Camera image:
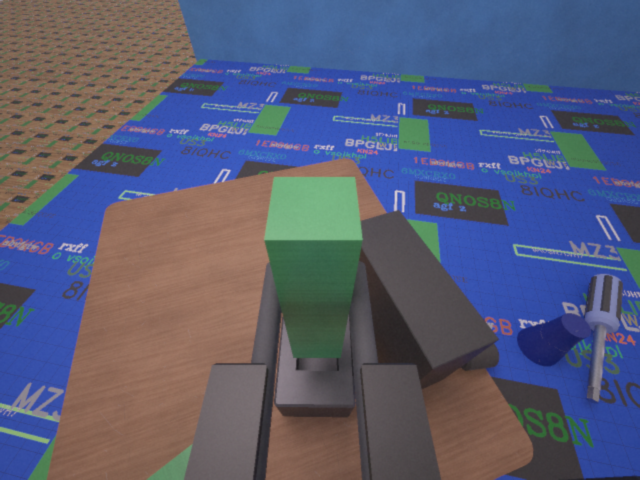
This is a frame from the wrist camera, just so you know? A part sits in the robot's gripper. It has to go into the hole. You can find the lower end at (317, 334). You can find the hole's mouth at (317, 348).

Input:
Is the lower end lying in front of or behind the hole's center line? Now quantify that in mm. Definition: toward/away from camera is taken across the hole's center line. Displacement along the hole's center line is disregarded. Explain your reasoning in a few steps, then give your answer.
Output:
Lower end at (317, 334), hole at (317, 348)
Gap along the axis ≈ 32.2 mm
Pushed straight in, it lands at (317, 350)
Its miss has a component of 1.7 px toward the viewer
Scale that way ≈ 1.38 px/mm
Offset = 1.7 / 1.38 = 1.2 mm
=> in front, 1.2 mm
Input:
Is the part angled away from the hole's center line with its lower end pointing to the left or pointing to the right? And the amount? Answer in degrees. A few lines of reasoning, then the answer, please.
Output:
Lower end at (317, 334)
50 mm back along its center line: (316, 299)
If it were straight, that would be at (316, 299)
The difference has a component of 0.0 px to the right
At about 1.95 px/mm, that's 0.0 / 1.95 = 0.0 mm
Its top leans asin(0.0 / 50) = 0° that way
=> 0°
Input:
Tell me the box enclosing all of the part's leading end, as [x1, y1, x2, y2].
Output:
[293, 313, 340, 358]
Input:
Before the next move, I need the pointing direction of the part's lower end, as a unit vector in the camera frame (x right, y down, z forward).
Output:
[0.00, 0.62, 0.78]
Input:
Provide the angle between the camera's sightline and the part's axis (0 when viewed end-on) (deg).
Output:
20°
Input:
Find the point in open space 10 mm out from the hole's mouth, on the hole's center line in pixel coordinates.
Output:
(317, 344)
